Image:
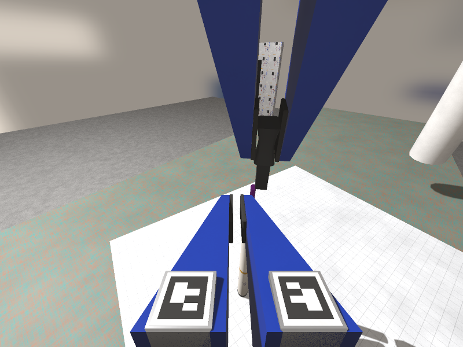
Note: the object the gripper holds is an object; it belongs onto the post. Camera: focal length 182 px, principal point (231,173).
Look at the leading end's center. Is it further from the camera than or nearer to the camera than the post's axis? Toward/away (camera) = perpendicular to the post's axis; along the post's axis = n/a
nearer
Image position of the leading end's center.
(260,183)
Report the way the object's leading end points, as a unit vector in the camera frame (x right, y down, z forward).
[0.01, 0.76, 0.65]
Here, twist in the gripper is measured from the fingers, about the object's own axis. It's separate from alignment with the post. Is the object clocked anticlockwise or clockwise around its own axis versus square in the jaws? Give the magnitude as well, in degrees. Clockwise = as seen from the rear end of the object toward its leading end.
0 degrees
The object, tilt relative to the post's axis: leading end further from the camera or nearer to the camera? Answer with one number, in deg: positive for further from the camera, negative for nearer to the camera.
9
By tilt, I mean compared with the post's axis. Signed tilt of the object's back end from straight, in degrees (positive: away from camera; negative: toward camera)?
-9°
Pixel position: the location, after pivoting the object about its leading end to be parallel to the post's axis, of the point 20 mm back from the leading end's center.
(264,158)
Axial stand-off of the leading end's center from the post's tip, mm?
6.3 mm
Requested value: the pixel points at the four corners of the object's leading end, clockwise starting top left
(255,177), (266,178), (266,190), (254,189)
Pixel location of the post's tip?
(253,187)
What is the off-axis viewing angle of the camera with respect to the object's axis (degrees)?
47
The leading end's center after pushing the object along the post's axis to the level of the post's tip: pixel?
(259,191)
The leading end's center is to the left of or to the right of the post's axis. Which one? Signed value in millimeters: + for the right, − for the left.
5.1
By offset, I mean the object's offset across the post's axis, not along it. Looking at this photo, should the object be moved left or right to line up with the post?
It should be moved left.
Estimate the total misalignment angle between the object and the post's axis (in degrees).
9
